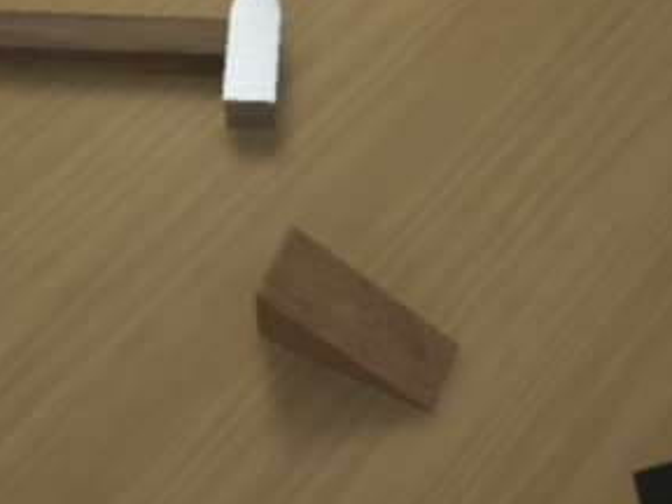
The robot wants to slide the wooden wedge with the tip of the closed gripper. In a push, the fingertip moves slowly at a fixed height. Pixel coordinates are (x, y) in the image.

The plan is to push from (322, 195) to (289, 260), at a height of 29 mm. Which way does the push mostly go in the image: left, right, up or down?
down

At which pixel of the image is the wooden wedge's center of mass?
(335, 317)

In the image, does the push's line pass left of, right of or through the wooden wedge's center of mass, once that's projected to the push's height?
Left of it

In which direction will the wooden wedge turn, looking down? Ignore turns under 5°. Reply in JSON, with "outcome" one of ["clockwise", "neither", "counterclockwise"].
{"outcome": "counterclockwise"}
